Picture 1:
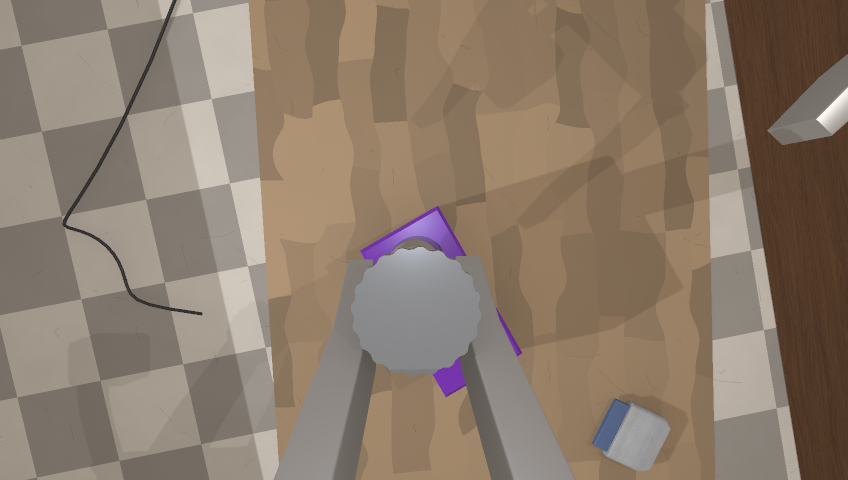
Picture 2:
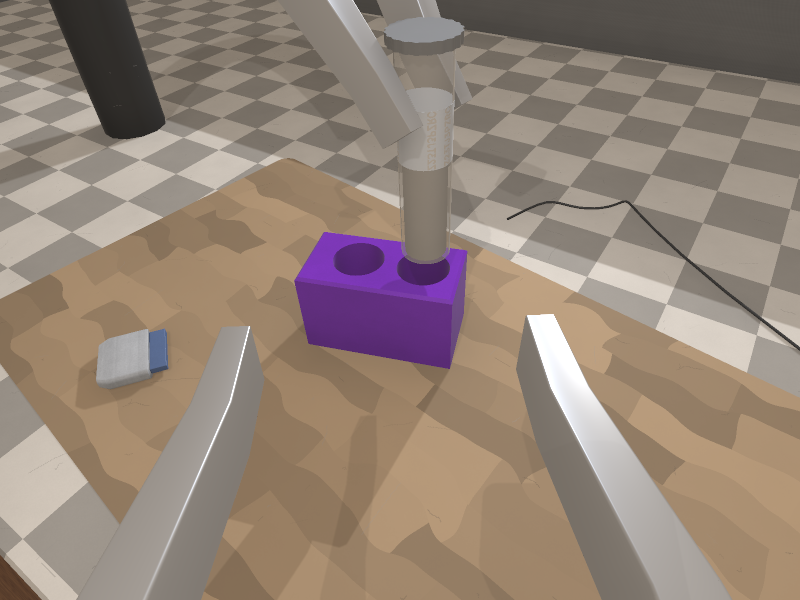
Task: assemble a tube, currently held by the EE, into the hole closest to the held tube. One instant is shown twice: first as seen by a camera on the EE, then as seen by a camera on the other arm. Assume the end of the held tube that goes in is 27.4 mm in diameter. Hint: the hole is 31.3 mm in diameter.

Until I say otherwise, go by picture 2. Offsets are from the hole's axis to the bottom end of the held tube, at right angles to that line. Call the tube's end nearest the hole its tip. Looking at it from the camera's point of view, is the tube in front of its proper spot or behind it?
behind

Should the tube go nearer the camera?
Yes

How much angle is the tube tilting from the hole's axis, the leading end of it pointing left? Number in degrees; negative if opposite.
0.0

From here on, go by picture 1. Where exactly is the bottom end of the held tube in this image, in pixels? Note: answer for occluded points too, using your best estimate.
[414, 266]

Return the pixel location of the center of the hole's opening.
[417, 264]

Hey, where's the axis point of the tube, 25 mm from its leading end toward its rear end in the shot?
[414, 271]

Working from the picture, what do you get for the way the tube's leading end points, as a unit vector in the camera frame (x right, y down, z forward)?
[-0.02, -0.05, 1.00]

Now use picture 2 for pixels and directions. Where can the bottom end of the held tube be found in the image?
[425, 250]

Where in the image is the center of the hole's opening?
[423, 267]

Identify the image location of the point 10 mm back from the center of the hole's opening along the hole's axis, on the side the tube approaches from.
[423, 254]

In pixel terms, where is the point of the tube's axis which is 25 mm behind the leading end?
[425, 213]

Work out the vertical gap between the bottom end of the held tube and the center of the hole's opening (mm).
12.0

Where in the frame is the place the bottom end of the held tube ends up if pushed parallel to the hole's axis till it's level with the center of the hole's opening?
[425, 266]

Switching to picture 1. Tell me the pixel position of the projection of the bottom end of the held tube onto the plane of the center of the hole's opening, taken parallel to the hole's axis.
[414, 264]
